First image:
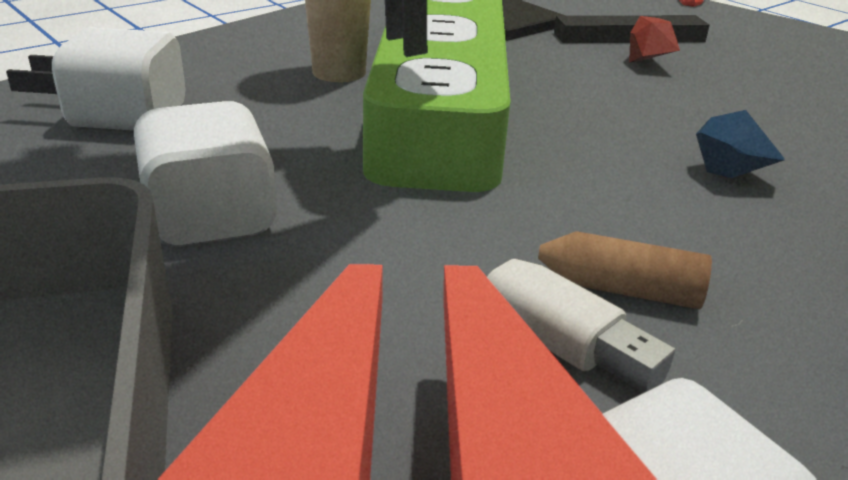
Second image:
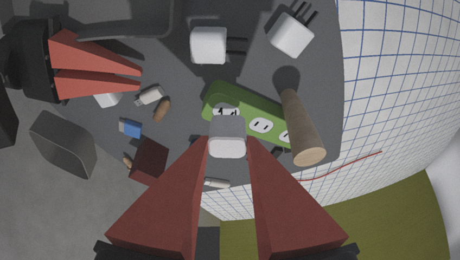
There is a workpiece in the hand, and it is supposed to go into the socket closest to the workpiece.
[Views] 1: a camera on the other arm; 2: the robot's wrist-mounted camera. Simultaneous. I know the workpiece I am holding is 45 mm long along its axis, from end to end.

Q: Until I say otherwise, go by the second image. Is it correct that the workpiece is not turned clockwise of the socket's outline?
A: Yes
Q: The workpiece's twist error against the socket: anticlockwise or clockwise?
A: The twist error is anticlockwise.
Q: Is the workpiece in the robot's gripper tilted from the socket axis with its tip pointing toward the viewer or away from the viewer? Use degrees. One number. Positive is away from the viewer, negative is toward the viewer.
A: 4
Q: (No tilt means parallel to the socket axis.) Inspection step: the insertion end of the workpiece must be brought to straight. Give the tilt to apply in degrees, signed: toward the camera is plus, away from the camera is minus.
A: 4°
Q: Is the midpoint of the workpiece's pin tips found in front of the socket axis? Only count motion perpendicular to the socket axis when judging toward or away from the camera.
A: yes
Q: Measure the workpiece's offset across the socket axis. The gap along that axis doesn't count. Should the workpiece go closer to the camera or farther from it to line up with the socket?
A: Farther
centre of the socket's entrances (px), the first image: (436, 75)
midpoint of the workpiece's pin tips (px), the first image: (406, 46)
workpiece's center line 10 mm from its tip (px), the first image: (405, 10)
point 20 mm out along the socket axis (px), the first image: (440, 2)
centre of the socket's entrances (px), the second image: (226, 112)
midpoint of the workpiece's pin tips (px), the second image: (228, 111)
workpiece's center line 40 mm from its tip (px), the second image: (227, 144)
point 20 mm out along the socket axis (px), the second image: (225, 127)
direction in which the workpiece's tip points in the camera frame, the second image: [0.02, -0.70, 0.71]
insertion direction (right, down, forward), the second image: [-0.01, -0.75, 0.66]
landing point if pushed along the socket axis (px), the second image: (228, 106)
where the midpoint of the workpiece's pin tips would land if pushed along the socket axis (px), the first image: (405, 75)
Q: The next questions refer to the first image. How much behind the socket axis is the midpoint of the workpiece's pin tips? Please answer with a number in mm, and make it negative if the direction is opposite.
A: -1.0
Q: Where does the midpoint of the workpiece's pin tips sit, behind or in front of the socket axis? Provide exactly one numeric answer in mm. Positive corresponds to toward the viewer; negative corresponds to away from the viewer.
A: 1.0
